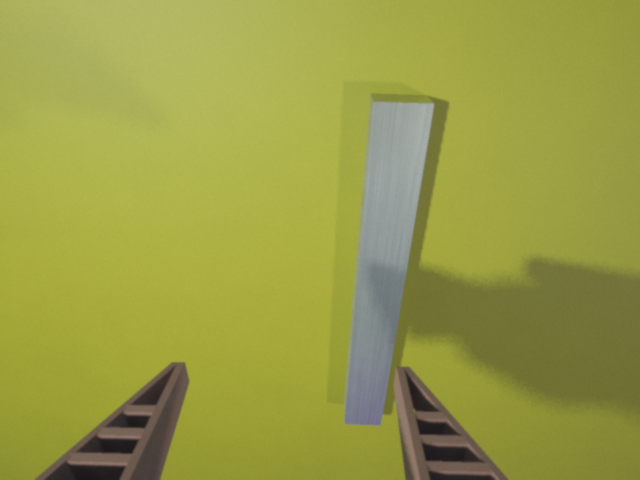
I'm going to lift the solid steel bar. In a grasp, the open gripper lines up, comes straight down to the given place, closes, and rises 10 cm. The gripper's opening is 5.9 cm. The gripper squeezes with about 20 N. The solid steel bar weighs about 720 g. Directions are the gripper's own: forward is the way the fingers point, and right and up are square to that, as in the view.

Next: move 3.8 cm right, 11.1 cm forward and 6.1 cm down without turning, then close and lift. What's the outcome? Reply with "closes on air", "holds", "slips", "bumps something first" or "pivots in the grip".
holds

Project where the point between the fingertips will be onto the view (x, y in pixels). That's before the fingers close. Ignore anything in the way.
(375, 294)
